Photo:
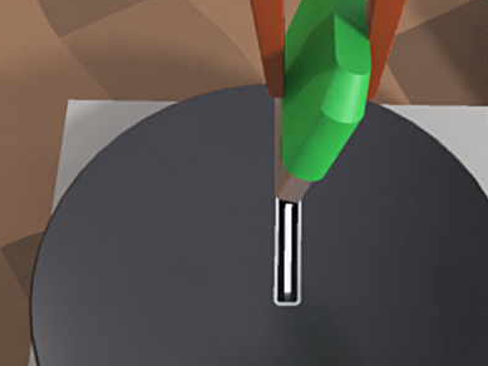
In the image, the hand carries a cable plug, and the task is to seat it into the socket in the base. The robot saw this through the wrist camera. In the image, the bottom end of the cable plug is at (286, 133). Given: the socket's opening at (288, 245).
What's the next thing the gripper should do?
Tilt the cable plug's top 20 degrees to the left and 5 degrees toward the viewer, pivoting on its leading end. Shift the cable plug 5.1 mm away from the viewer. Then slide it straight in.
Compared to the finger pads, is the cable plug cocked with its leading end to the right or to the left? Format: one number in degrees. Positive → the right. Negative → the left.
-20
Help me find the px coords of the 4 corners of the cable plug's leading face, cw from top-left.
(274, 69), (298, 75), (299, 204), (274, 198)
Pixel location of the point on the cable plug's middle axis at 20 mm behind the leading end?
(323, 66)
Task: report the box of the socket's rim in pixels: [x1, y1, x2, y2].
[276, 192, 298, 302]
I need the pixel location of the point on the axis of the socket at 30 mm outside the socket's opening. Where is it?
(287, 189)
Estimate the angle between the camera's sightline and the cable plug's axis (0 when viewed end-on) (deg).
44
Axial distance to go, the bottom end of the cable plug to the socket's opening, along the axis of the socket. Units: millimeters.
60.4 mm
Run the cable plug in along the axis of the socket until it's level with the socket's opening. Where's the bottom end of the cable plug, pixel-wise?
(287, 262)
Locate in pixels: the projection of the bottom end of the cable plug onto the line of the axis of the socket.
(287, 113)
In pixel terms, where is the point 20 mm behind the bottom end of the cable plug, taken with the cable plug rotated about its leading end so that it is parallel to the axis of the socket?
(286, 69)
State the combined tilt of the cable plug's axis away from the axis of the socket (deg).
21
